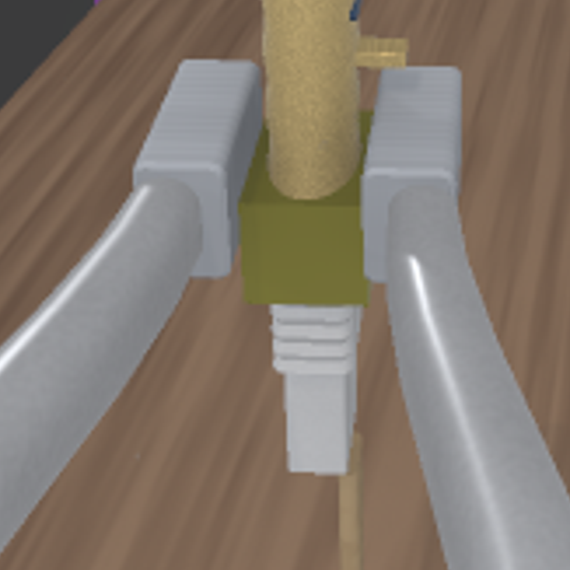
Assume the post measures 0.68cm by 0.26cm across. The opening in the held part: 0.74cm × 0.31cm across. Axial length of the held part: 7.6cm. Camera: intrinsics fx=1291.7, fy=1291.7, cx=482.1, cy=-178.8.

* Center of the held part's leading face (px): (323, 437)
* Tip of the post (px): (350, 453)
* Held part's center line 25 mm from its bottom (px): (318, 274)
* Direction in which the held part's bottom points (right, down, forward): [-0.02, 0.94, 0.35]
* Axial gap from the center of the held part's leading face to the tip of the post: 0.25 cm
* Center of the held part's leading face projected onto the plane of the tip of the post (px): (324, 452)

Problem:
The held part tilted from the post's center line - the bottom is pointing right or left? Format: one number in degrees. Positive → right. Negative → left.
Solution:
0

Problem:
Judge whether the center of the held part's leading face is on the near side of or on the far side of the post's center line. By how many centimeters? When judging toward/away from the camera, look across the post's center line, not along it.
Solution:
0.04 cm to the far side

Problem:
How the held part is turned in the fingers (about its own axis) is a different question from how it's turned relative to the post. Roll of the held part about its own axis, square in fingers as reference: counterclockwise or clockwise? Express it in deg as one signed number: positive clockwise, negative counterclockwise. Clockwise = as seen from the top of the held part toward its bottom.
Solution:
0

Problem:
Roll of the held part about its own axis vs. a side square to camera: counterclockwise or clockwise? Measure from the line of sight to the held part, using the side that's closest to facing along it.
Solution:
Clockwise
